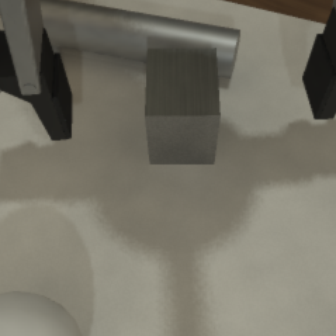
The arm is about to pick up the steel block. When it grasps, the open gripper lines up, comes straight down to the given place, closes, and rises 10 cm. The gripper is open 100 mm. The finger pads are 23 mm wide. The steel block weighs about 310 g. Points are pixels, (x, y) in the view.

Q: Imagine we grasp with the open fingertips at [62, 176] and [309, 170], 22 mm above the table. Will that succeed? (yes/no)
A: no
